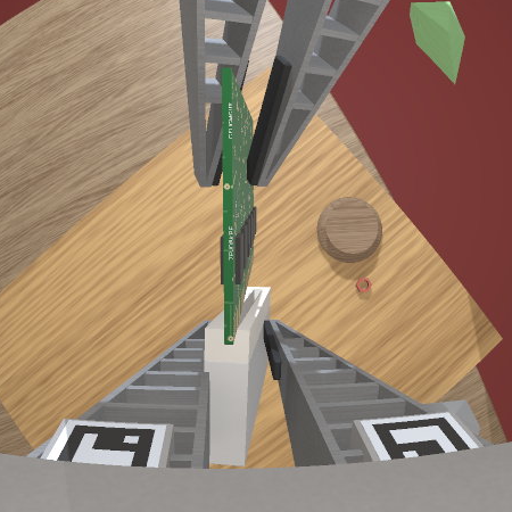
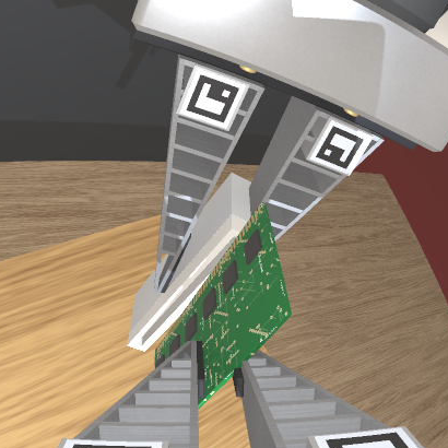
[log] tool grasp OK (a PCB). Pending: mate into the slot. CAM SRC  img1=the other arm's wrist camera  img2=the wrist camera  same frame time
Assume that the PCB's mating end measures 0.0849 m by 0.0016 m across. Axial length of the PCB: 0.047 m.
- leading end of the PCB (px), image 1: (244, 288)
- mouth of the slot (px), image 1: (247, 301)
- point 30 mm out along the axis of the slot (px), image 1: (250, 201)
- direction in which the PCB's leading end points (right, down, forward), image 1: [0.01, 0.99, 0.14]
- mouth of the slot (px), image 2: (180, 301)
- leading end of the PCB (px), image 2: (202, 287)
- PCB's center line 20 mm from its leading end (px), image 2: (204, 328)
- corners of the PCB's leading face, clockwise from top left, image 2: (258, 206), (262, 207), (160, 347), (157, 346)
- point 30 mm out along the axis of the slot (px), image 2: (174, 366)
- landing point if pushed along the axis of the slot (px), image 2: (203, 274)
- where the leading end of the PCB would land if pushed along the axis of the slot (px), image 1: (243, 311)

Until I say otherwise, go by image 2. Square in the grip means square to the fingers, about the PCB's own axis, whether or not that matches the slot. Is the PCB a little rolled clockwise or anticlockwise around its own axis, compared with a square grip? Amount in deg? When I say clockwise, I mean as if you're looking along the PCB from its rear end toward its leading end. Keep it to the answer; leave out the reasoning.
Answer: clockwise, 27.5°

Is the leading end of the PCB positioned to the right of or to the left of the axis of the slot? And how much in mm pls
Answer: right, 8.2 mm

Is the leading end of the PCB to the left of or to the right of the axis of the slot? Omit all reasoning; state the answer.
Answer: right

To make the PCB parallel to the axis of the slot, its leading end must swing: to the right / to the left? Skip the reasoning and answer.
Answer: right

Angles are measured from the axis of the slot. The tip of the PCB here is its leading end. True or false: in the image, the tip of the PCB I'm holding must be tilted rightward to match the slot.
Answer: True

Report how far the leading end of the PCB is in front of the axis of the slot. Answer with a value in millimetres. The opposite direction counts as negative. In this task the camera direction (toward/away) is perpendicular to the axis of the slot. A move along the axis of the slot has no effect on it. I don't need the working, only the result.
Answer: 18.2

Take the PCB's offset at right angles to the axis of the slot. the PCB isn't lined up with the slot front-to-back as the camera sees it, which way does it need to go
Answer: back, away from the camera

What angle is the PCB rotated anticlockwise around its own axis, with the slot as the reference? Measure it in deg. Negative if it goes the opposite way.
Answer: 2.3

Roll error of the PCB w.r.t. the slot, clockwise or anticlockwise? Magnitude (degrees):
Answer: anticlockwise, 2.3°

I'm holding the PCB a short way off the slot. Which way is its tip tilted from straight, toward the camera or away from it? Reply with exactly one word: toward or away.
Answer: away

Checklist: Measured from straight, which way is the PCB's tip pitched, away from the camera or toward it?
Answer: The tip is pitched 6.9° away from the camera.

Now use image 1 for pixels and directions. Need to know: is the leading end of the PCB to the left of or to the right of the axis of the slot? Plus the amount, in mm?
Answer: left, 1.2 mm

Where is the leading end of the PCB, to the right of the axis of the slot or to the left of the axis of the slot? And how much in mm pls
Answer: left, 1.2 mm
